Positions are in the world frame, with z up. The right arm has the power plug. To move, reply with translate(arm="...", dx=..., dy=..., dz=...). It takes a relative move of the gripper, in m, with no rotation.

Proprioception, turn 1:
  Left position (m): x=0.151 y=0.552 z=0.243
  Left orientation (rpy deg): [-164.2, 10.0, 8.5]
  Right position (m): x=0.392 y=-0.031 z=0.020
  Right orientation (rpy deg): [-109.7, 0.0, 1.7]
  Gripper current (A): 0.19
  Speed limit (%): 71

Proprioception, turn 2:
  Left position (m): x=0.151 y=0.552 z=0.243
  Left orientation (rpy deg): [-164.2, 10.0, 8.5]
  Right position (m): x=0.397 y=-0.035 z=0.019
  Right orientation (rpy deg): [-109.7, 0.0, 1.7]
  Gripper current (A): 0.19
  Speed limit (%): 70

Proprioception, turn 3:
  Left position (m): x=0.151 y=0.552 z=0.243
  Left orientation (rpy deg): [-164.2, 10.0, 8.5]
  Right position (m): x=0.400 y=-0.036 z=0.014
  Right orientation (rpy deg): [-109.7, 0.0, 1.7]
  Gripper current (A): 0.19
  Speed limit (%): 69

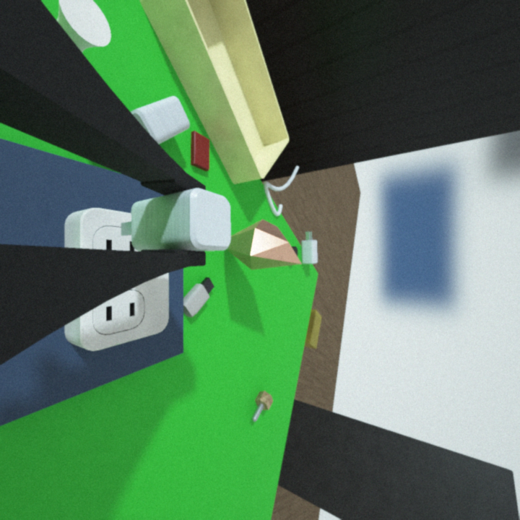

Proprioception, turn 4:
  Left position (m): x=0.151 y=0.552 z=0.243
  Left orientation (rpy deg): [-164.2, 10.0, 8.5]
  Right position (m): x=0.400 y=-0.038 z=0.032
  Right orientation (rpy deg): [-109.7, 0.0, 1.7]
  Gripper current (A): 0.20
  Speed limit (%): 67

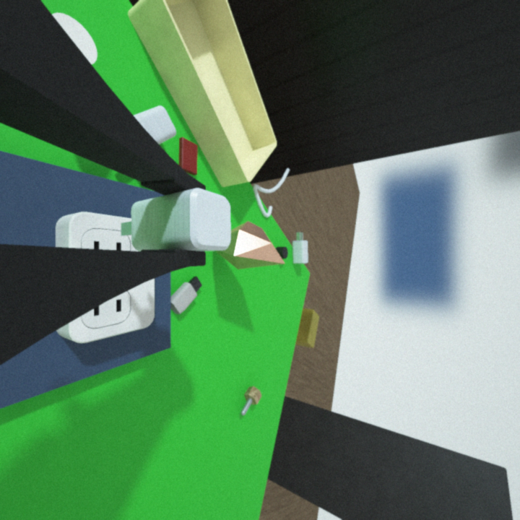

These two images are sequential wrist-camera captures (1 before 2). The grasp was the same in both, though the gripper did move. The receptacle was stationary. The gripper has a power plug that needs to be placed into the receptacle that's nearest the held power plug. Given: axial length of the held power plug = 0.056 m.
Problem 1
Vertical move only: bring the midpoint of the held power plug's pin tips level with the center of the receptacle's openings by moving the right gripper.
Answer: translate(arm="right", dx=0.000, dy=0.000, dz=-0.034)
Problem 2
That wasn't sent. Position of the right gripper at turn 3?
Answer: x=0.400 y=-0.036 z=0.014
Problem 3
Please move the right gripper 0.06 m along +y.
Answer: translate(arm="right", dx=0.000, dy=0.060, dz=0.000)
